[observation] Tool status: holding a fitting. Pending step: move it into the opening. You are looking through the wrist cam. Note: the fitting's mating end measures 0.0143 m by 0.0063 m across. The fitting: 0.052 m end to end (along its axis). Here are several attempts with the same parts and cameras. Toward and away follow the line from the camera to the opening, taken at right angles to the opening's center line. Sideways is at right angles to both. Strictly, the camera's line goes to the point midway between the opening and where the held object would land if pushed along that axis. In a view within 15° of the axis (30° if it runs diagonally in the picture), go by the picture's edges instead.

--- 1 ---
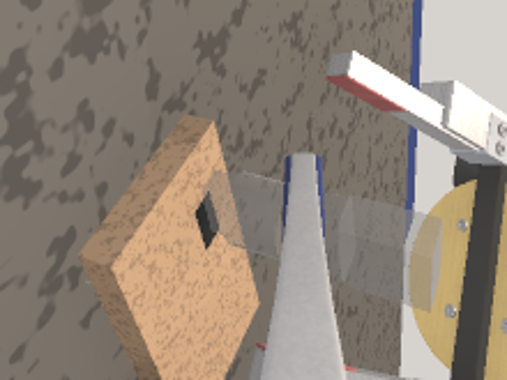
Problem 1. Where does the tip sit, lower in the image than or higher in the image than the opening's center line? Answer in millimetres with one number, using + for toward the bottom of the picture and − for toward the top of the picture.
-5
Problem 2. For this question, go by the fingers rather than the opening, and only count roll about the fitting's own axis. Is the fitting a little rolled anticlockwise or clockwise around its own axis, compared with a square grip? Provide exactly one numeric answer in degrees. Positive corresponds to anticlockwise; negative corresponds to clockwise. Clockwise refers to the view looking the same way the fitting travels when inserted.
14
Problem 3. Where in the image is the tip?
(212, 200)
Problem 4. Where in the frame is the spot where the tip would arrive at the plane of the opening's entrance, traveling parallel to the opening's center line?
(200, 197)

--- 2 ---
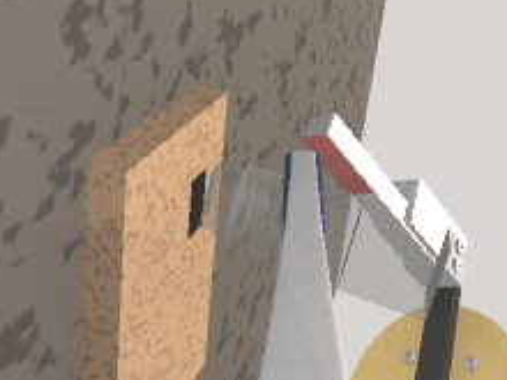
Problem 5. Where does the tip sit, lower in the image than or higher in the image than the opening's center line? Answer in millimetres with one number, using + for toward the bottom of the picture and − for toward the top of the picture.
-3
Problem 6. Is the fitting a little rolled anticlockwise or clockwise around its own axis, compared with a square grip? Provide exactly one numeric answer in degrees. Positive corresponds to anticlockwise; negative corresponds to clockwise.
-5
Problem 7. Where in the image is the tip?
(209, 192)
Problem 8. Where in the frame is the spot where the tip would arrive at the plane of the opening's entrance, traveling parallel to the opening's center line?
(201, 189)

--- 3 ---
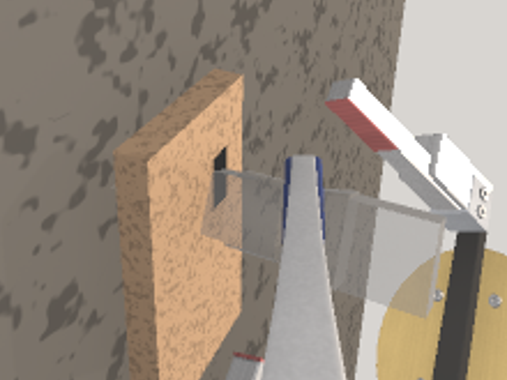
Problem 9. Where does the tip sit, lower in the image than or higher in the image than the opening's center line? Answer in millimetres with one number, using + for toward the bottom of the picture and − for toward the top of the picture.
5
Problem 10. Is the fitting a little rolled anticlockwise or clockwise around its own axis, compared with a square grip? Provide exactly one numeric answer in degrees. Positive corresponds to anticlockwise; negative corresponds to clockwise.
-28
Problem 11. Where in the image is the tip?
(212, 200)
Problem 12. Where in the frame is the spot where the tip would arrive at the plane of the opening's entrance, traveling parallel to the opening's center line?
(204, 197)

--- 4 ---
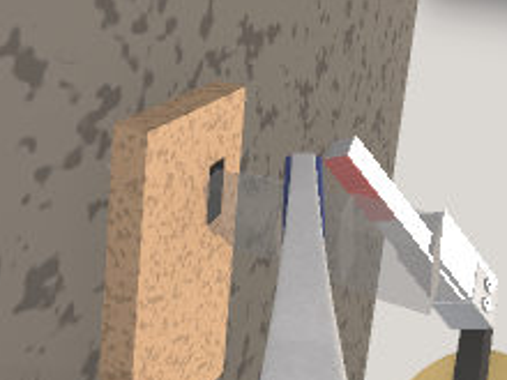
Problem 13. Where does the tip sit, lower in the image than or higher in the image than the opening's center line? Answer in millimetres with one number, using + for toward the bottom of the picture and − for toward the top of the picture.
2
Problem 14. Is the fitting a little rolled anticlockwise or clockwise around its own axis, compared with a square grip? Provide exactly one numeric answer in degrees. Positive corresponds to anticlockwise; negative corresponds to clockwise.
7
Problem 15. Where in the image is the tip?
(212, 200)
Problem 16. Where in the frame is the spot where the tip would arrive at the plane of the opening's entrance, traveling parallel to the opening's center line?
(212, 200)

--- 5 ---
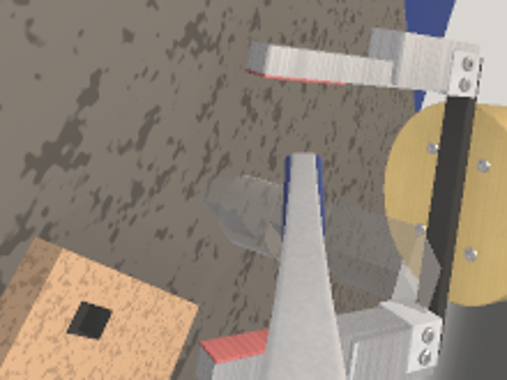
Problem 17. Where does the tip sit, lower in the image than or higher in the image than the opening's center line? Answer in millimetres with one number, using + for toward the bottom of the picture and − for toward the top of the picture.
-34
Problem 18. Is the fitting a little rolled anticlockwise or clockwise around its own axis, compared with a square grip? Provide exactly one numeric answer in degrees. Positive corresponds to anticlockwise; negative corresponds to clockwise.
29
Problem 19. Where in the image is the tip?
(220, 201)
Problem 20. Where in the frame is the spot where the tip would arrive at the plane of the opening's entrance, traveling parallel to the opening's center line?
(150, 178)

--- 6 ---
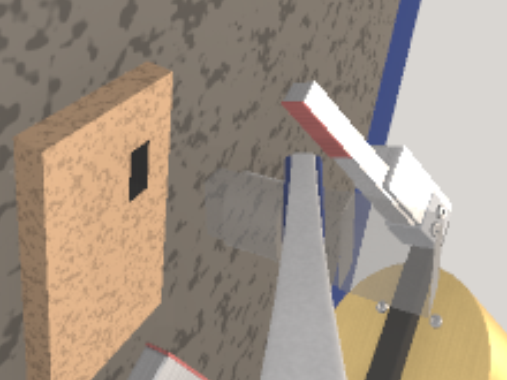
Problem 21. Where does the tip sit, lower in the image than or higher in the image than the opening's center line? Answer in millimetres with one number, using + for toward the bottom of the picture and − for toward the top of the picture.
-1
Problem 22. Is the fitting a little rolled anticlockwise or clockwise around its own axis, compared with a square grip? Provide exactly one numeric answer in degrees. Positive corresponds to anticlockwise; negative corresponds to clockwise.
-1
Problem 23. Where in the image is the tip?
(212, 200)
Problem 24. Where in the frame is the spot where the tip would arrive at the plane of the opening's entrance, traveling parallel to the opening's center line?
(143, 167)
